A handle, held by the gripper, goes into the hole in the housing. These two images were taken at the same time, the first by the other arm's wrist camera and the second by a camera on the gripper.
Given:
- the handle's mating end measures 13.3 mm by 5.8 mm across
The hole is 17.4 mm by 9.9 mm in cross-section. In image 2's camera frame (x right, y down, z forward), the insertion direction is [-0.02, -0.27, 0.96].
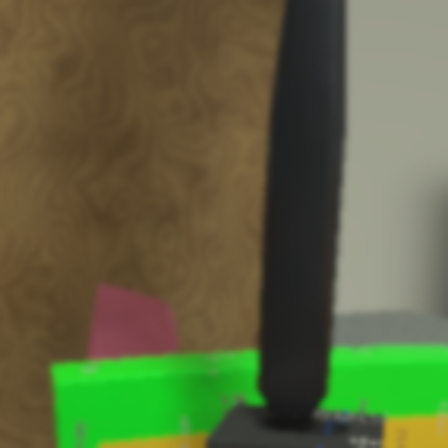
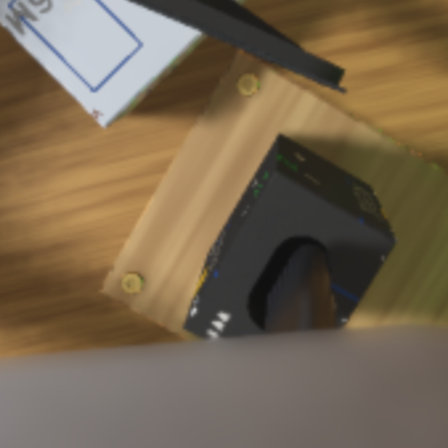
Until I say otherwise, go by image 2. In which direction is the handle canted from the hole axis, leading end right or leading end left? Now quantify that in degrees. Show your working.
Leading end at [297, 277]
30 mm back along its center line: [298, 316]
If it were straight, that would be at [298, 316]
The difference has a component of 0.4 px left
At about 7.17 px/mm, that's 0.4 / 7.17 = 0.1 mm
Its rear end leans asin(0.1 / 30) = 0° that way
=> 0°

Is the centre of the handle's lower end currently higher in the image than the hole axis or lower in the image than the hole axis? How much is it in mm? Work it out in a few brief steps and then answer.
Leading end at [297, 277], hole at [289, 285]
Gap along the axis ≈ 2.1 mm
Pushed straight in, it lands at [297, 275]
Its miss has a component of 9.4 px up in the image
Scale that way ≈ 6.05 px/mm
Offset = 9.4 / 6.05 = 1.6 mm
=> Higher, 1.6 mm

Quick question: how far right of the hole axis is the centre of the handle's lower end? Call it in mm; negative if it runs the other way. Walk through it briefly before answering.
Leading end at [297, 277], hole at [289, 285]
Gap along the axis ≈ 2.1 mm
Pushed straight in, it lands at [297, 275]
Its miss has a component of 7.9 px right
Scale that way ≈ 6.2 px/mm
Offset = 7.9 / 6.2 = 1.3 mm
=> 1.3
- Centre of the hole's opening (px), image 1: [301, 424]
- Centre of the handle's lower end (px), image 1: [291, 412]
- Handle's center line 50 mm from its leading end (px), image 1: [306, 133]
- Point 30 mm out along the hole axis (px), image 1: [310, 260]
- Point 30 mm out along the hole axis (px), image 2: [289, 324]
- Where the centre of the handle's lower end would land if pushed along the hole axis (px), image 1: [291, 423]
